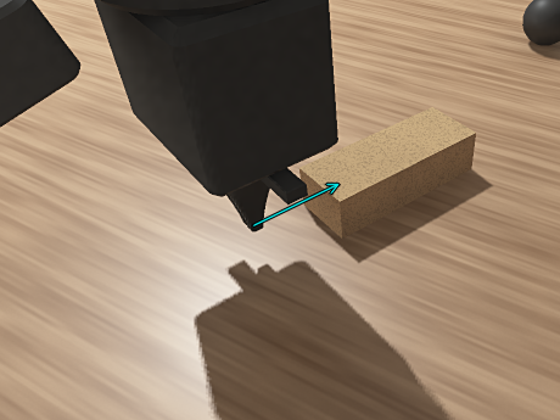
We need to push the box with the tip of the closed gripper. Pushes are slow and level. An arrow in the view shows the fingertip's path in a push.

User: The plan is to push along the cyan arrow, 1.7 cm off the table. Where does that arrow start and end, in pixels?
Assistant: From [253, 225] to [337, 184]

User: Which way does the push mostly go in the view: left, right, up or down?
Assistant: right

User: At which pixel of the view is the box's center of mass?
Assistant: [390, 168]

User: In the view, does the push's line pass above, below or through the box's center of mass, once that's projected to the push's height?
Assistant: Through it

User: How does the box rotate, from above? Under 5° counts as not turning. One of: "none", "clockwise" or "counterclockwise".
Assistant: none
